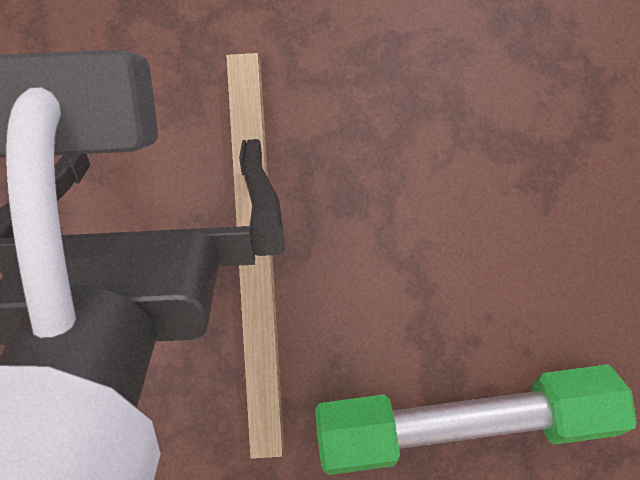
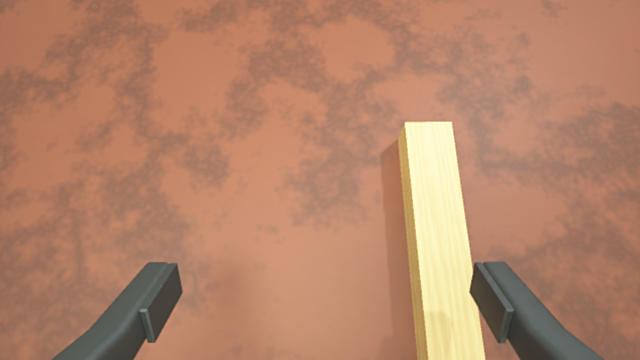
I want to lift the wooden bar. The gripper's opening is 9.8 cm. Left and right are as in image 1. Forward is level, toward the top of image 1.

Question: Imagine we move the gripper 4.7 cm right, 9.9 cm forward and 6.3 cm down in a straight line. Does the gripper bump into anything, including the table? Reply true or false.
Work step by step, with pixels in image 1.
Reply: Path of the gripper's tip: (165, 152) to (253, 38)
Height above the table: 4.1 cm to -2.2 cm
After 7.4 cm, a finger hits the table at (140, 92).
Answer: true
